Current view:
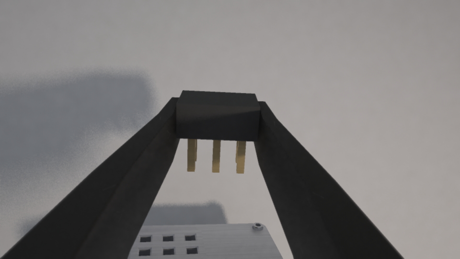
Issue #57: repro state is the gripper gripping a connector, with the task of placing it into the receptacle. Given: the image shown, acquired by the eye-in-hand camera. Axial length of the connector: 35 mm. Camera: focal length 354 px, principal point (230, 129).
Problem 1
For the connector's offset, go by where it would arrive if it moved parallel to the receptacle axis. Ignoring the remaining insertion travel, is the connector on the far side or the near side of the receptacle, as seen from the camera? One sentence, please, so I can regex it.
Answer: It is on the far side.

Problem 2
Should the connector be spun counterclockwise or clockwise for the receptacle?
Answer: Counterclockwise

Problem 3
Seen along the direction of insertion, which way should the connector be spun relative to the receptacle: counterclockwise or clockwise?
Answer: It should be spun counterclockwise.

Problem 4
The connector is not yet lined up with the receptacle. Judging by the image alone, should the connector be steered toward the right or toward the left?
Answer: Toward the left

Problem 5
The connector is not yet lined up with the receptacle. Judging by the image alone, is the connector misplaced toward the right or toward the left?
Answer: Toward the right

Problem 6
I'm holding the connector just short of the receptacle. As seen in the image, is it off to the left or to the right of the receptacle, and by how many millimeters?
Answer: To the right, 22 mm

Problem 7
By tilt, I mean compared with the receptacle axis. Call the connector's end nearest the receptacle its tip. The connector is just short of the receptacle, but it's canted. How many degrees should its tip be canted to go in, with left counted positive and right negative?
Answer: +2.2°

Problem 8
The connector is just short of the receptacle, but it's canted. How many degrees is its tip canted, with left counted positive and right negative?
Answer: -2.2°

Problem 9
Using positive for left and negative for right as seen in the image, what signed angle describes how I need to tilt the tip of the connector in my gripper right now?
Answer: 2.2°

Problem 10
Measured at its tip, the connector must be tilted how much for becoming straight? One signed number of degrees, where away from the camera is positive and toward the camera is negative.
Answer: -4.6°

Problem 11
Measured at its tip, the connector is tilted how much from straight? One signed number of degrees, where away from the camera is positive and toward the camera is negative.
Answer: +4.6°
